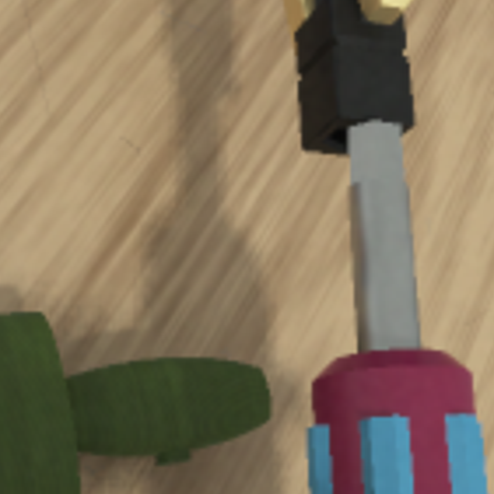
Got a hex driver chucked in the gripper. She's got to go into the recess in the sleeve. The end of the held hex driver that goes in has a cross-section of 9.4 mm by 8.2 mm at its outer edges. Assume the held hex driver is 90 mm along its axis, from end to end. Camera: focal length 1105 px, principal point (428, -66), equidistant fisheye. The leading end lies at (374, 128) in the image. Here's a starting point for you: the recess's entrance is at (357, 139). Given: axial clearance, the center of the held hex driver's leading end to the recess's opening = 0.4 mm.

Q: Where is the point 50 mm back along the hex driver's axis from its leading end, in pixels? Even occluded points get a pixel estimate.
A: (396, 447)
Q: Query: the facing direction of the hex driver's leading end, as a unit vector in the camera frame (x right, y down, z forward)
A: [-0.08, -0.85, 0.53]
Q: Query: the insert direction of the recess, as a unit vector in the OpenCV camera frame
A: [-0.11, -0.84, 0.53]
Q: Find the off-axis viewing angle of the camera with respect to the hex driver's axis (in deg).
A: 68°
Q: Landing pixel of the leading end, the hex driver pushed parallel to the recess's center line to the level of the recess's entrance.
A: (374, 126)
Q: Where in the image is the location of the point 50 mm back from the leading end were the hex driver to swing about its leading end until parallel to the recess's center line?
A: (405, 446)
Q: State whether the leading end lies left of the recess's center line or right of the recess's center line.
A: right
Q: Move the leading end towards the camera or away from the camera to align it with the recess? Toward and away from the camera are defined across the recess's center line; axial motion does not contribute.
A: away
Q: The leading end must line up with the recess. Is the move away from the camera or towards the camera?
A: away
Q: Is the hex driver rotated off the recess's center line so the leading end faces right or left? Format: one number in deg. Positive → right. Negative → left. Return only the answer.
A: 1
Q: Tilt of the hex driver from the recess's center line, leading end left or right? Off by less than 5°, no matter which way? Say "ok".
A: ok
